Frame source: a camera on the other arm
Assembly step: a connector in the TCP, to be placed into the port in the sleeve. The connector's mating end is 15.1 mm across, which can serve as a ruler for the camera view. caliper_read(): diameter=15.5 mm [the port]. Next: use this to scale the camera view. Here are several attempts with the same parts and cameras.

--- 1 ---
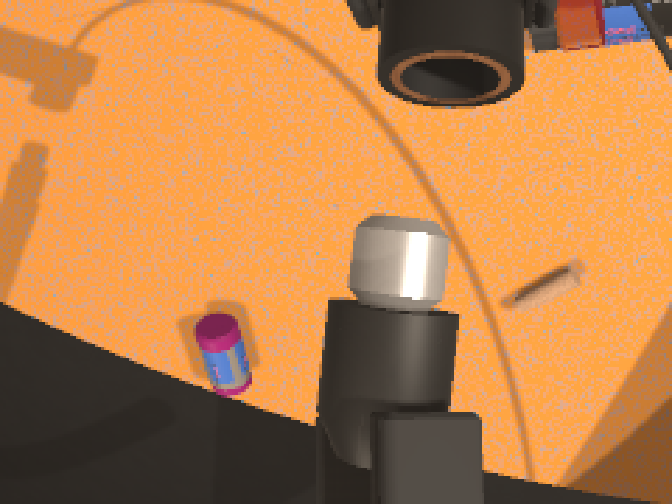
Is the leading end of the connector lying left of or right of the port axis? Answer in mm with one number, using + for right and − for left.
-7
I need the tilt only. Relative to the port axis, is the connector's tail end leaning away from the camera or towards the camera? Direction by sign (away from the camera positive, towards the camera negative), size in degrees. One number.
+10
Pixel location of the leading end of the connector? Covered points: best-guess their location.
(404, 219)
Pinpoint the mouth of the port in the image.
(450, 79)

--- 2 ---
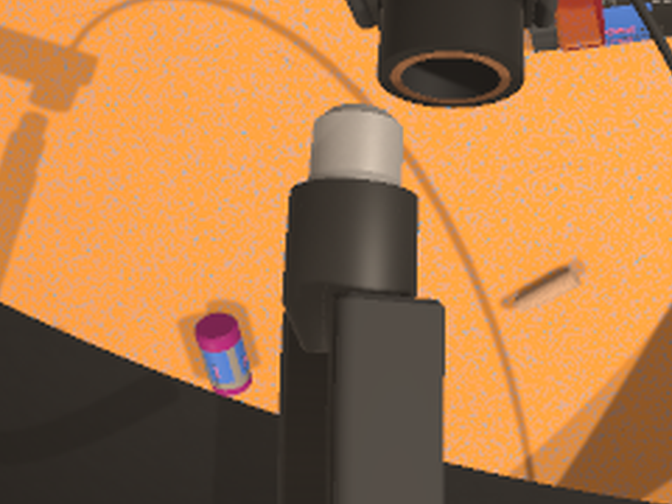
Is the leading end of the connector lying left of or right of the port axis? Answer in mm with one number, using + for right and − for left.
-14
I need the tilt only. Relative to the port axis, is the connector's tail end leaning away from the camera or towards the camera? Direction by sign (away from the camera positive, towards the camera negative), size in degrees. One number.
0
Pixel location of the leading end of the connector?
(359, 115)
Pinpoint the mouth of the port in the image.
(450, 79)

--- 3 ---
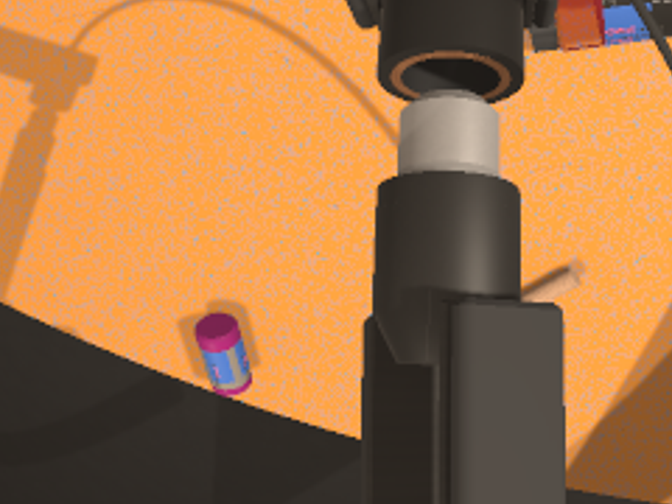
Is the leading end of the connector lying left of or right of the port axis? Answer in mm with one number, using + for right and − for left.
0
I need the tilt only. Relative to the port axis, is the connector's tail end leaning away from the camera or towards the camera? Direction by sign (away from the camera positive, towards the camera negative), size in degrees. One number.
0
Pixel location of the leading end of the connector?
(450, 103)
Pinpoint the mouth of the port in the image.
(450, 79)

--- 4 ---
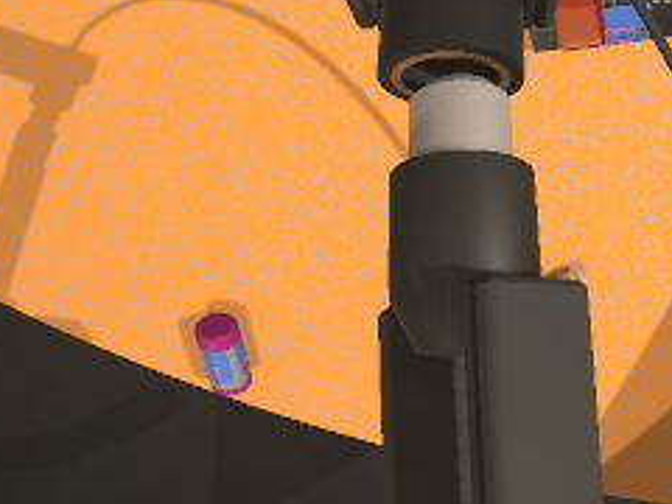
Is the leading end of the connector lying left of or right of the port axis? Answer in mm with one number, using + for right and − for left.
+1
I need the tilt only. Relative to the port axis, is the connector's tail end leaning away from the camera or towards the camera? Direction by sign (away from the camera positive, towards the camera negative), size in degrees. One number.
-4
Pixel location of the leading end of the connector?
(459, 91)
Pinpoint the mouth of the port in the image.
(450, 79)

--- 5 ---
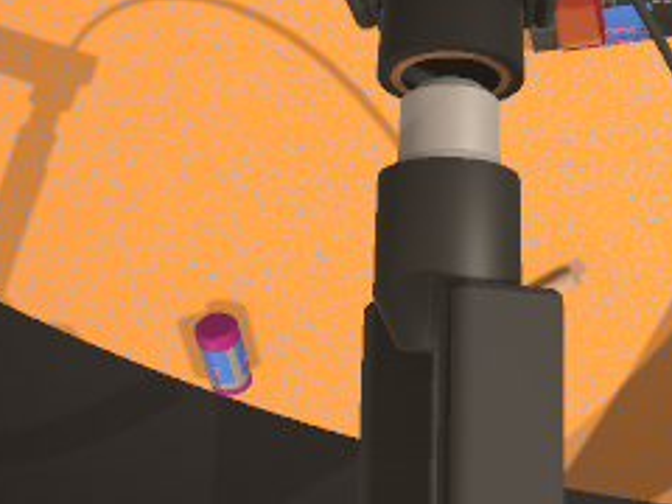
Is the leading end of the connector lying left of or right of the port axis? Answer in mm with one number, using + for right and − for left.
0
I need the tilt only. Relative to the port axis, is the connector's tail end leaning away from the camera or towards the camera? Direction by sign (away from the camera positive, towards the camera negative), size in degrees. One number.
0
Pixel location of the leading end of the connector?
(450, 92)
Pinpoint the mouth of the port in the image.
(450, 79)

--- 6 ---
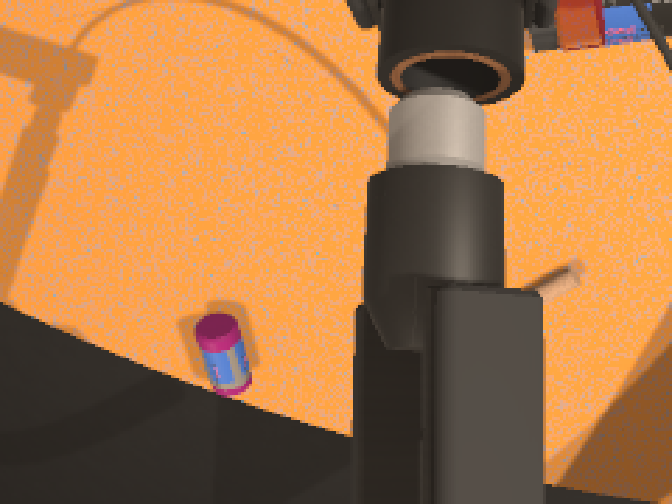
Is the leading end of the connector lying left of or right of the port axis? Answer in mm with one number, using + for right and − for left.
-2
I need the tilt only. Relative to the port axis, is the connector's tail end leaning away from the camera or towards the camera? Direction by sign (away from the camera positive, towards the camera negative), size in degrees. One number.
0
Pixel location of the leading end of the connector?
(437, 101)
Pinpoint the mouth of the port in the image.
(450, 79)

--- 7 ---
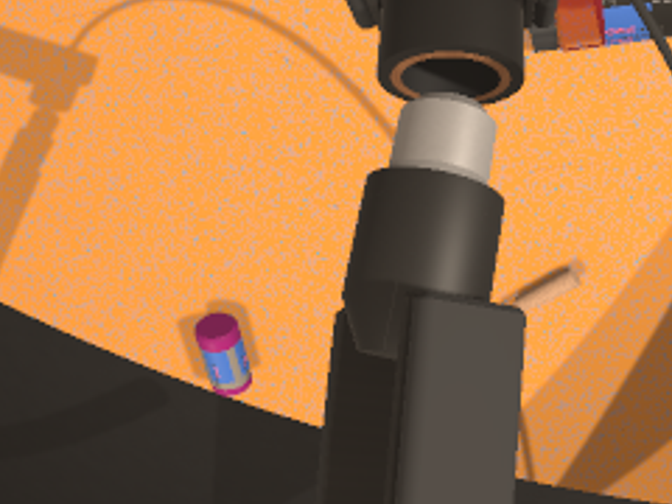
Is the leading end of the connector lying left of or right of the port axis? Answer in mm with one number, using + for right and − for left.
0
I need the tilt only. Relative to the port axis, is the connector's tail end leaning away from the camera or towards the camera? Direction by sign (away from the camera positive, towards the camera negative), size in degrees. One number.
-2
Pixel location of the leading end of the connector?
(450, 107)
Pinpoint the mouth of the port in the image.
(450, 79)

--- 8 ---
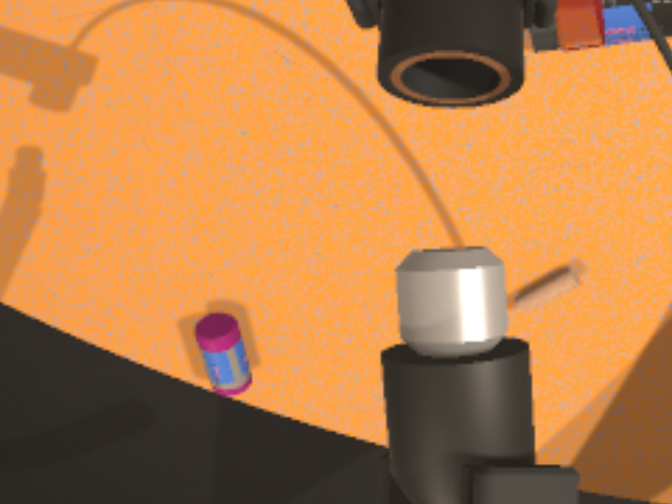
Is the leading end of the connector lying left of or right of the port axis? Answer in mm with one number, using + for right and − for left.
0
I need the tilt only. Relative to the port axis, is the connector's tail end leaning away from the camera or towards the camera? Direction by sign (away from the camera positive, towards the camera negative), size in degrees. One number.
+14
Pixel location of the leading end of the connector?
(448, 249)
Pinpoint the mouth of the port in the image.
(450, 79)
